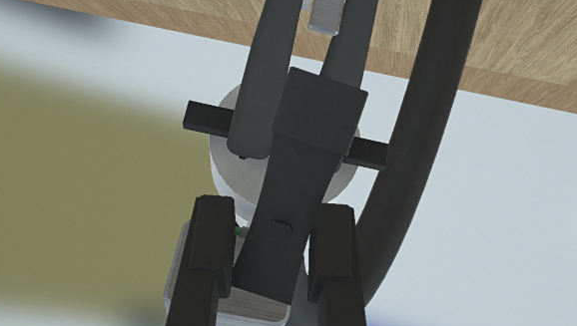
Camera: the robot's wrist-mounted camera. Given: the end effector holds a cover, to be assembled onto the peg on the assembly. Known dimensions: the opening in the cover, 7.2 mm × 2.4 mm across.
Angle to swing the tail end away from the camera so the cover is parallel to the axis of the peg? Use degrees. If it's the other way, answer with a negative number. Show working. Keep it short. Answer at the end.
If it were straight, the cover would be seen about 64° from end-on
It's seen about 84° from end-on
Its tail end leans 84 - 64 = 20° away from the camera, so its leading end points toward the camera
Final answer: -20
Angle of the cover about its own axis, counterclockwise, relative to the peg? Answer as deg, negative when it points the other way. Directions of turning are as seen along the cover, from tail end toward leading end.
4
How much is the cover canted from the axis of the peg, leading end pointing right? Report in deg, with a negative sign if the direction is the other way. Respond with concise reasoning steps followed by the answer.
Leading end at (329, 81)
30 mm back along its center line: (284, 217)
If it were straight, that would be at (303, 222)
The difference has a component of 19.4 px left
At about 4.85 px/mm, that's 19.4 / 4.85 = 4.0 mm
Its tail end leans asin(4.0 / 30) = 8° that way, so its leading end points right
Final answer: 8
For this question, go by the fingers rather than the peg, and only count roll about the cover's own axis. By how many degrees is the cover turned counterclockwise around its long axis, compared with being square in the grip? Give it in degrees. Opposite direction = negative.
5
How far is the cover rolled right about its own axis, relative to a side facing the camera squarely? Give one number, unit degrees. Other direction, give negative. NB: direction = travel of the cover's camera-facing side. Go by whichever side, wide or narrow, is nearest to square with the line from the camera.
-1
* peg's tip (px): (322, 32)
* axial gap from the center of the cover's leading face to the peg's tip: 11.2 mm
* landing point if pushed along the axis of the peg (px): (338, 33)
